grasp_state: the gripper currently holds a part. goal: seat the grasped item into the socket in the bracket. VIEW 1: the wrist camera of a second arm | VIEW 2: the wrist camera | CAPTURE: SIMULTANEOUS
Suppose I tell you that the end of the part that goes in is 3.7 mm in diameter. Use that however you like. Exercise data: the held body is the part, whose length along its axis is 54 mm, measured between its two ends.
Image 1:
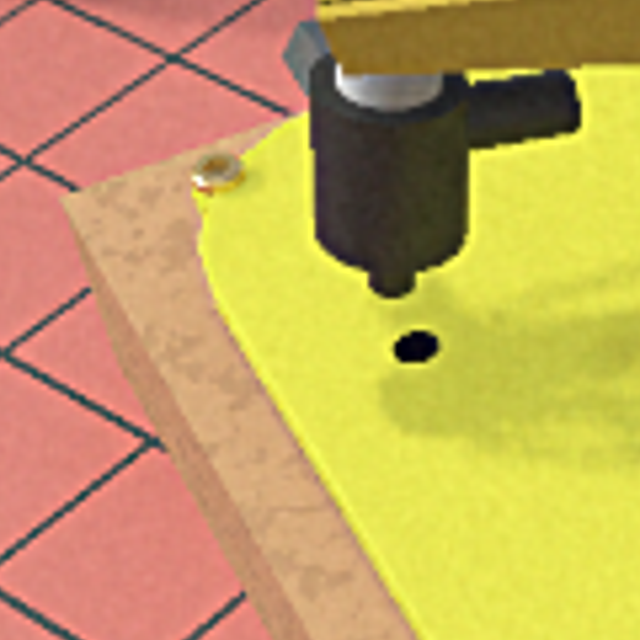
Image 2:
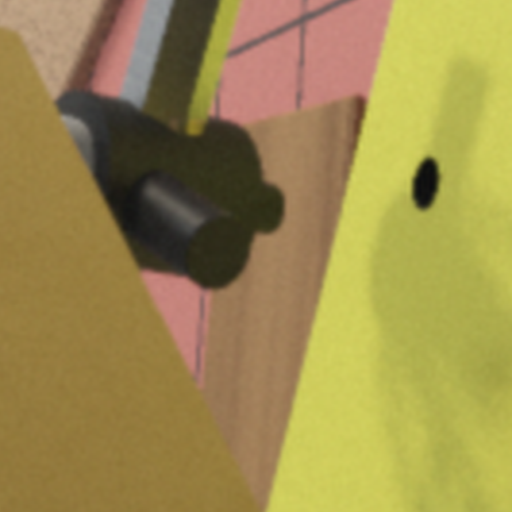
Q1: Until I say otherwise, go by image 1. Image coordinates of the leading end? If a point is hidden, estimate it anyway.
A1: (392, 285)

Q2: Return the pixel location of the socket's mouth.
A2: (416, 347)

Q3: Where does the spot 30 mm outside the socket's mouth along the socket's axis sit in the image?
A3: (343, 30)

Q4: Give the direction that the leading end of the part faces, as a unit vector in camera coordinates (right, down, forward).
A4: [-0.11, 0.72, 0.69]

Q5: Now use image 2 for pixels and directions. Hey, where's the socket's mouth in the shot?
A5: (425, 183)

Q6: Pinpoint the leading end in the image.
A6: (270, 209)

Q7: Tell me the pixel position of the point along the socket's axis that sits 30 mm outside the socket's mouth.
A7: (44, 101)

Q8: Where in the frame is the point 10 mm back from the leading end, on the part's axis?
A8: (156, 188)

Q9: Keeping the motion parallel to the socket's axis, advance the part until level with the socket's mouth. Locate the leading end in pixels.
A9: (398, 235)

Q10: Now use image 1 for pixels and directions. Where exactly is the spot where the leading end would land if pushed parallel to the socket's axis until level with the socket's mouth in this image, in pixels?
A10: (416, 387)

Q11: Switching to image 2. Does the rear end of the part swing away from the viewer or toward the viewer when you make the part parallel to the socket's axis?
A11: away

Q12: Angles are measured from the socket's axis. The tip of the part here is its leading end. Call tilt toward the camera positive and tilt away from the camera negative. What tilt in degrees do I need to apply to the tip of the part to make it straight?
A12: +10.6°

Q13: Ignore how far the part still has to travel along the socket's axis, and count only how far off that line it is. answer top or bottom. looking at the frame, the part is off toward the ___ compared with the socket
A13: bottom

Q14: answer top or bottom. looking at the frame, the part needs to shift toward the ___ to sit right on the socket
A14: top

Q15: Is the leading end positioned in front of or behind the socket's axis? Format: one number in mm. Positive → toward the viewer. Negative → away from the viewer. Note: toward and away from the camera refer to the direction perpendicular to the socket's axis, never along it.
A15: -2.6
